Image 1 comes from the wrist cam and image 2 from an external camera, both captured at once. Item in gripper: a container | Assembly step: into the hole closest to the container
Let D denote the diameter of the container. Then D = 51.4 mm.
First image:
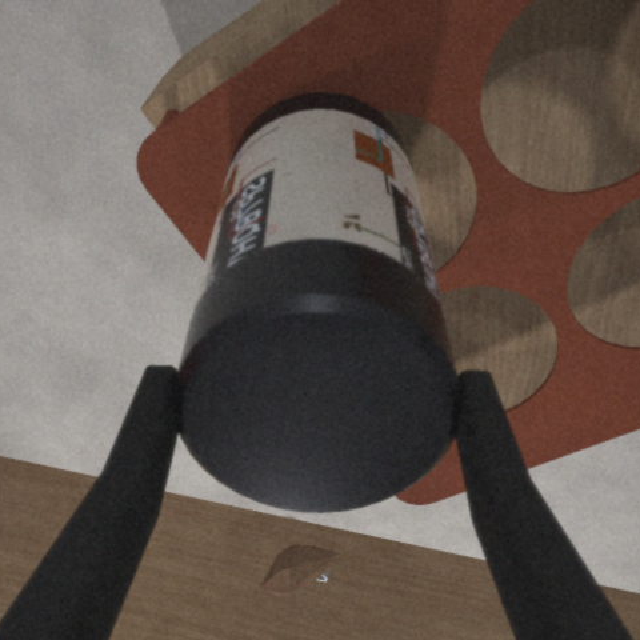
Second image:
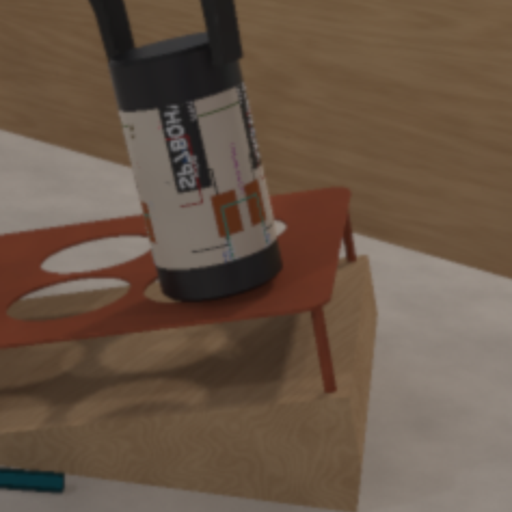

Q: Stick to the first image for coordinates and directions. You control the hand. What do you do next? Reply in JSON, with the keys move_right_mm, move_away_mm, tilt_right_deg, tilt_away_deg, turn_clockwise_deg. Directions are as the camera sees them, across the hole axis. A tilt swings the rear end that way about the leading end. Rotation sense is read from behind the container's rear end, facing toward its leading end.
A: {"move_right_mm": 16.9, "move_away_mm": 8.3, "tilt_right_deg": -3, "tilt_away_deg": 0, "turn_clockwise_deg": 0}
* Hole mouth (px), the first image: (378, 209)
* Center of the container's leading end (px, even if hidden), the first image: (320, 184)
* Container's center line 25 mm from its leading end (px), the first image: (320, 225)
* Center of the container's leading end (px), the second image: (222, 282)
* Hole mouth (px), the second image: (207, 279)
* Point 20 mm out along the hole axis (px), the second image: (198, 234)
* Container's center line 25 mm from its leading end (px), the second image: (210, 225)
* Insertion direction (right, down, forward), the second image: [0.20, 0.94, 0.28]
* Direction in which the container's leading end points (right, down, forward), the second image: [0.23, 0.94, 0.24]
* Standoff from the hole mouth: 3 mm
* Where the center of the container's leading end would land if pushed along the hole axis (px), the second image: (224, 289)
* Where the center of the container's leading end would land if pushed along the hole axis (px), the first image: (321, 179)
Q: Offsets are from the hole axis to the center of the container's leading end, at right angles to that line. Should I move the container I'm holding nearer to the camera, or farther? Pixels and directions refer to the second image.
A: I should move it farther.
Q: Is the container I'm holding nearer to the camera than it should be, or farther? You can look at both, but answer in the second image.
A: It's nearer than it should be.
